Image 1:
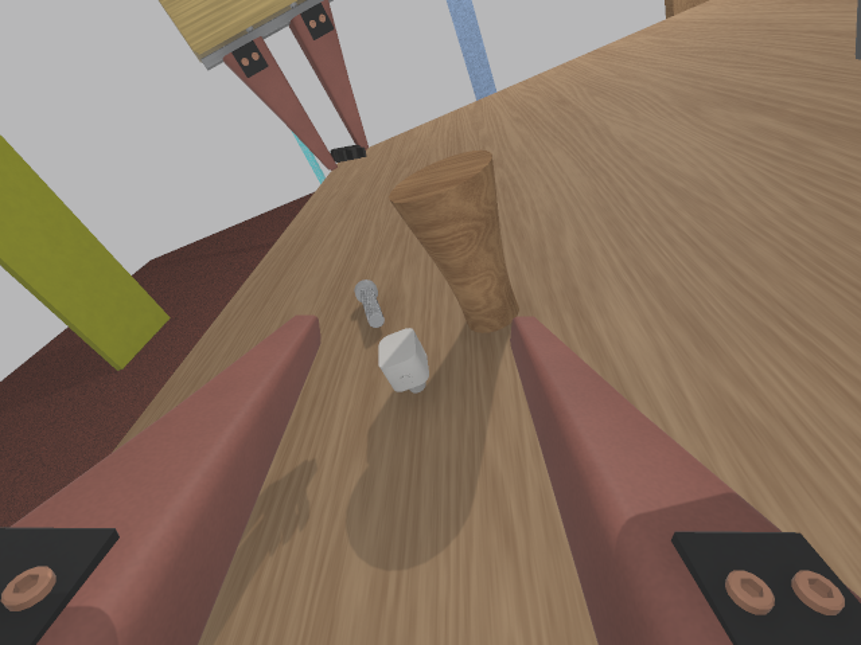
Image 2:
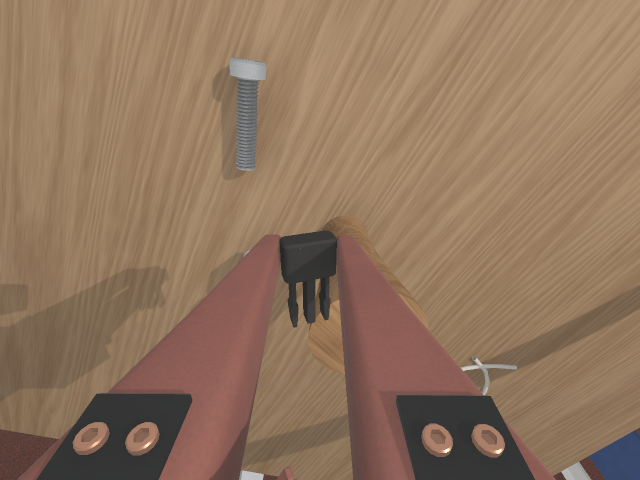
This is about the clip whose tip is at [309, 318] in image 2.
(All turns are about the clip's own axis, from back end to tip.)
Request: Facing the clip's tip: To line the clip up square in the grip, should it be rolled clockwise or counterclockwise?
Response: counterclockwise
